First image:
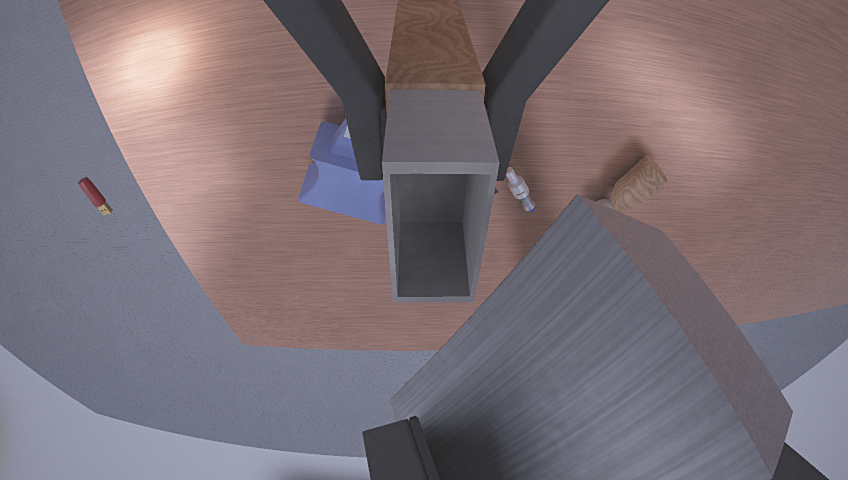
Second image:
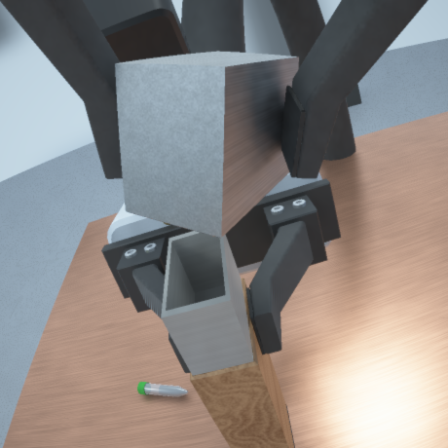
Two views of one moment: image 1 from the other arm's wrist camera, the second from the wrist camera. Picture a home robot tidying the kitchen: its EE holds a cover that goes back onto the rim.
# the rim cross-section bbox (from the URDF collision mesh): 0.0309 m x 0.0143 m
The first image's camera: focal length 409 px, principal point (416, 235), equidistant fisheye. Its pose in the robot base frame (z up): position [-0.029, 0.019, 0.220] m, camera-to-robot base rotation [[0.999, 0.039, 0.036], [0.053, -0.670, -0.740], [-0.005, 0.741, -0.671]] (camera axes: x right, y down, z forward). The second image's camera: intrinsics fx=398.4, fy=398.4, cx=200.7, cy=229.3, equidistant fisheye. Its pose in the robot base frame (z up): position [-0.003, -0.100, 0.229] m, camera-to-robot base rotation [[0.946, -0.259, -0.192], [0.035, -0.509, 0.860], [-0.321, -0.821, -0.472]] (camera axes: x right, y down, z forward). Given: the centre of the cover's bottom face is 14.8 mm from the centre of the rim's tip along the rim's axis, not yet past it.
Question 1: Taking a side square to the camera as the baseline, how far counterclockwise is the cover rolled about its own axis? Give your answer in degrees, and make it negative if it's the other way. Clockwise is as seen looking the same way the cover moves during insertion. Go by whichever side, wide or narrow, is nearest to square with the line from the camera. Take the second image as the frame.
-27
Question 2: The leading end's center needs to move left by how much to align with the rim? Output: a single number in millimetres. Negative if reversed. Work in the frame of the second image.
10.5
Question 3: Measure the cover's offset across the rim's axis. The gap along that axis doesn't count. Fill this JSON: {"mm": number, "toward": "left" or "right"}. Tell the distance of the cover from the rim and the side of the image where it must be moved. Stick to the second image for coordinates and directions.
{"mm": 10.5, "toward": "left"}
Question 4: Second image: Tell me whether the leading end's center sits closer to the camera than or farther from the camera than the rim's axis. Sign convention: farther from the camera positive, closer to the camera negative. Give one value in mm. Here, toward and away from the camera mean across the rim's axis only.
1.0
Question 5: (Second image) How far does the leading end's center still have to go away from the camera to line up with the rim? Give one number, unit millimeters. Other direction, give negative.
-1.0
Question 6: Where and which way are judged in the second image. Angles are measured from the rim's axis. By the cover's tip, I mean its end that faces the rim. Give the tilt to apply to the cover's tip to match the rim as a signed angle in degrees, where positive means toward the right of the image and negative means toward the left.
+18°
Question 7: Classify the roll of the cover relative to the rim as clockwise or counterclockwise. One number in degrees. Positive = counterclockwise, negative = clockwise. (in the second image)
-30
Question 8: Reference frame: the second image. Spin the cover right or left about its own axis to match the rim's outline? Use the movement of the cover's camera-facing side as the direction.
right
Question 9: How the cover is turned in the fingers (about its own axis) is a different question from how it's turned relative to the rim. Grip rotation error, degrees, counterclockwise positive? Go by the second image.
-30°
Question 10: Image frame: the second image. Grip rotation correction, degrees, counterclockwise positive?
+30°
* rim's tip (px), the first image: (436, 245)
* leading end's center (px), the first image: (523, 322)
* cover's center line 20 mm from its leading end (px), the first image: (601, 467)
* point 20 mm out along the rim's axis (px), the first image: (441, 372)
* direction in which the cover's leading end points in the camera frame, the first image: [-0.32, -0.69, 0.65]
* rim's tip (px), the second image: (195, 264)
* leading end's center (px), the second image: (218, 189)
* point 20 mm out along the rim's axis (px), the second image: (163, 187)
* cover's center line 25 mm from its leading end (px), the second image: (220, 69)
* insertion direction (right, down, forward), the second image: [0.32, 0.82, 0.47]
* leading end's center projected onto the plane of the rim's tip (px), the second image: (237, 245)
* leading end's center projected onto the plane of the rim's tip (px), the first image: (507, 233)
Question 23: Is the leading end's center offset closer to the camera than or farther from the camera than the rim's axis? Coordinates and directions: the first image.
closer
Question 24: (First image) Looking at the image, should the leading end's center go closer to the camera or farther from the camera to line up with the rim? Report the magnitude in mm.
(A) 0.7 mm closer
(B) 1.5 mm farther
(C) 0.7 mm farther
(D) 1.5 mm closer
C
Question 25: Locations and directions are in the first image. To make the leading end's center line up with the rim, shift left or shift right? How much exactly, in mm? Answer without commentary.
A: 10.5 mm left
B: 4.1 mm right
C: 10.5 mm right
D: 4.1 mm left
A
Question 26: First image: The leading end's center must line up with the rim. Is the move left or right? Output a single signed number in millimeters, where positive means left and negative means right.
10.5
